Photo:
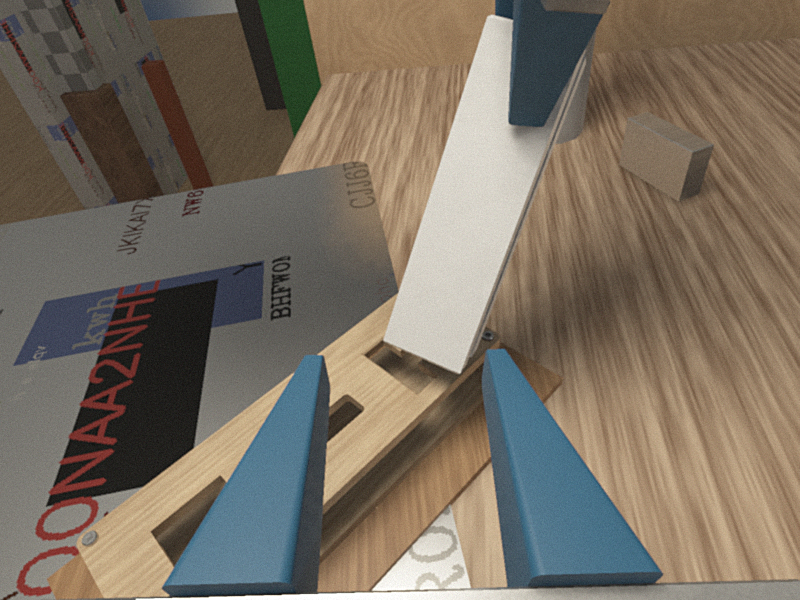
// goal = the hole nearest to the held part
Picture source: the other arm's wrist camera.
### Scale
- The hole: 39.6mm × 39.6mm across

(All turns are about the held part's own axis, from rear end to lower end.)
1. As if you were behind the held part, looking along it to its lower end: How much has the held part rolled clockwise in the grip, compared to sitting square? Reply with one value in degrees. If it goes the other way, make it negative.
25
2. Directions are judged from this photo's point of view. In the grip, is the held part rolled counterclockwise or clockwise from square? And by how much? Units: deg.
25° clockwise
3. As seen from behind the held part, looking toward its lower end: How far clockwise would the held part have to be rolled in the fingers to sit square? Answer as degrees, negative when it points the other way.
-25
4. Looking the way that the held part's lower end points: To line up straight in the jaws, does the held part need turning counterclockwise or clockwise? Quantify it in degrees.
25° counterclockwise
